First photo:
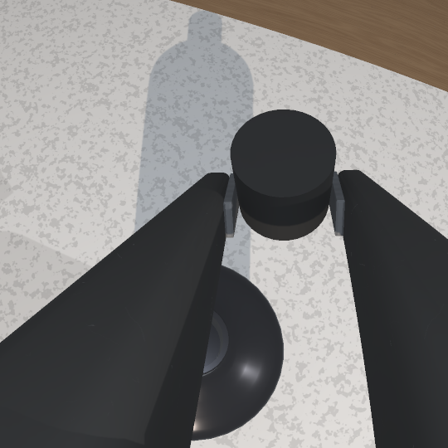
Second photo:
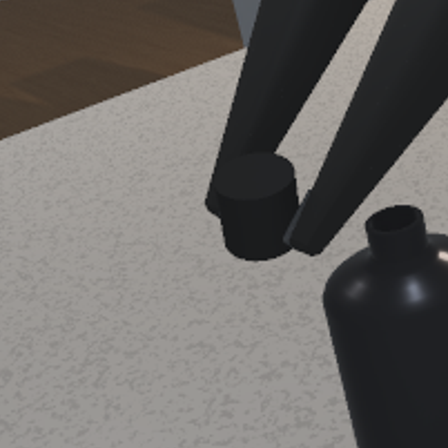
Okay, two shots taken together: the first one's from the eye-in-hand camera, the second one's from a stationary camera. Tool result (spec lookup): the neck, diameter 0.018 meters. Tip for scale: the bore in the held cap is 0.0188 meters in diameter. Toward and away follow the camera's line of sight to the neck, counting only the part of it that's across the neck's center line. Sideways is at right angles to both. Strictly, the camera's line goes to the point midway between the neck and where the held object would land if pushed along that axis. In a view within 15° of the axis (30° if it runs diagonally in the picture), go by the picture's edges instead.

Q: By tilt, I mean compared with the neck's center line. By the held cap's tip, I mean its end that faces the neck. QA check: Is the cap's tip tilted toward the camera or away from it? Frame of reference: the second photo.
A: The tip is tilted 12° away from the camera.
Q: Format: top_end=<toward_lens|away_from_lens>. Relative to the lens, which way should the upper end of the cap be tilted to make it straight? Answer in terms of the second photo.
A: top_end=away_from_lens
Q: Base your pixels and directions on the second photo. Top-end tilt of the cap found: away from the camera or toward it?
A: The top end is tilted 12° toward the camera.
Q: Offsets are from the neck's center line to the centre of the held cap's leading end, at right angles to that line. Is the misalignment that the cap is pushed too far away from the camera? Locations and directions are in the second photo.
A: No
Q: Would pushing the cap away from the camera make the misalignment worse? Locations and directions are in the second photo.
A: No
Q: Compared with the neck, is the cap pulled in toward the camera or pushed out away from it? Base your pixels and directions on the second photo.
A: Pulled in
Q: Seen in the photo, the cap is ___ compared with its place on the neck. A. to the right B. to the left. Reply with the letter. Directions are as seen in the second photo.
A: B
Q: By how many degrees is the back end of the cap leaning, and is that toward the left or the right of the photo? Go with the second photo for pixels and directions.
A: 5°, toward the right.
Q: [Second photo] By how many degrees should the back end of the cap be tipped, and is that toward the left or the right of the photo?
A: 5°, toward the left.
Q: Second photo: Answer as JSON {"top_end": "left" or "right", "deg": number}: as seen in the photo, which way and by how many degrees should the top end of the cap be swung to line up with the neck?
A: {"top_end": "left", "deg": 5}
